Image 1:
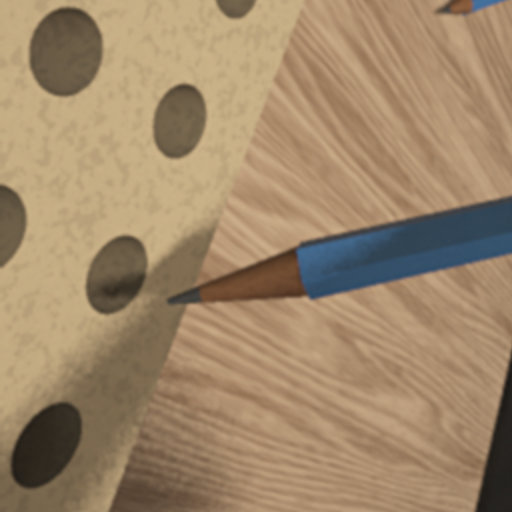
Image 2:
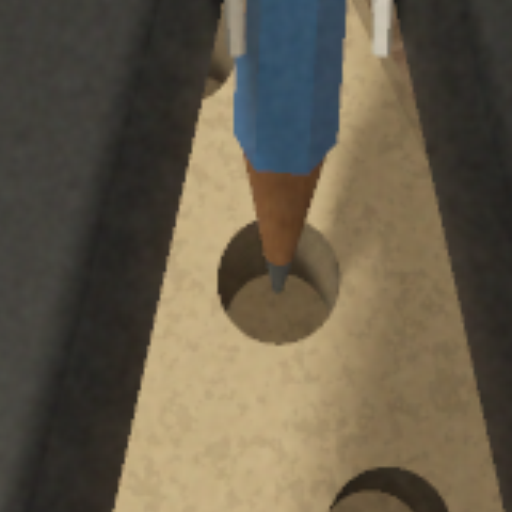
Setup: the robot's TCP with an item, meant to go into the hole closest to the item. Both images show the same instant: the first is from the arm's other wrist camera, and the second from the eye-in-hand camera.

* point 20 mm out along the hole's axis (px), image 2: (279, 235)
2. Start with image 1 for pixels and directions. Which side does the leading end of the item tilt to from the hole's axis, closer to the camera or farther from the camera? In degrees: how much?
closer, 17°
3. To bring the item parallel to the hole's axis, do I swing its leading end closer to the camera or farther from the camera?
farther
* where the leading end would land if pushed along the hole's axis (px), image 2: (277, 305)
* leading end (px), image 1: (167, 301)
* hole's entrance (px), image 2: (278, 279)
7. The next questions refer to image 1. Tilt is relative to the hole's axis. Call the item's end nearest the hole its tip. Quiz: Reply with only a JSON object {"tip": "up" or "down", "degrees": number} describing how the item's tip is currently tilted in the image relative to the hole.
{"tip": "down", "degrees": 27}
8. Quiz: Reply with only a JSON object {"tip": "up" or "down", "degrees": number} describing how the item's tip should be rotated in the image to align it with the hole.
{"tip": "up", "degrees": 27}
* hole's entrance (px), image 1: (117, 274)
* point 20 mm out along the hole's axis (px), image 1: (260, 308)
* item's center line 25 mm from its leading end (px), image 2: (289, 44)
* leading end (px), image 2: (277, 289)
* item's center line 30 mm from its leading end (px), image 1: (420, 244)
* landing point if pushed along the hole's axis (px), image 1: (106, 287)
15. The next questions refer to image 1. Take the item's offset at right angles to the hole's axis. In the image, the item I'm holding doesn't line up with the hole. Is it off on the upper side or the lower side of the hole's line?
lower
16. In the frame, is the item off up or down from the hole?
down
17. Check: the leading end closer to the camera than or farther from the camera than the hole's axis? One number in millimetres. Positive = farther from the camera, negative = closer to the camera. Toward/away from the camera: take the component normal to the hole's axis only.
-1.0
